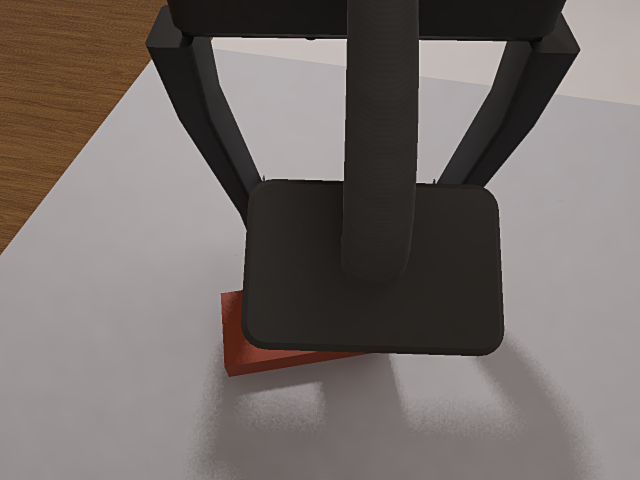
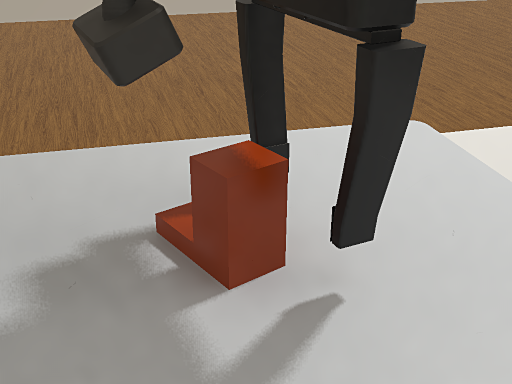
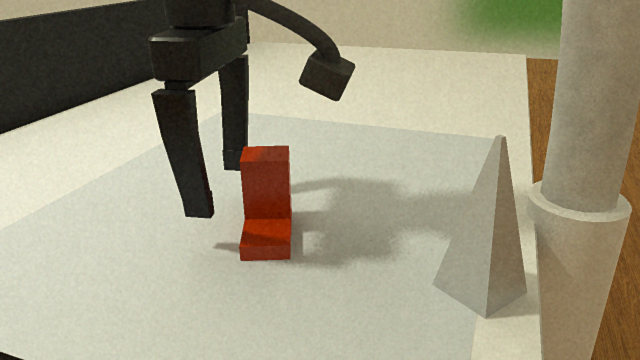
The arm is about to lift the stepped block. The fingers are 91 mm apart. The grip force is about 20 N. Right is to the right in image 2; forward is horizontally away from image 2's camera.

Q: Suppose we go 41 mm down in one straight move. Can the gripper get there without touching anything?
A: No.
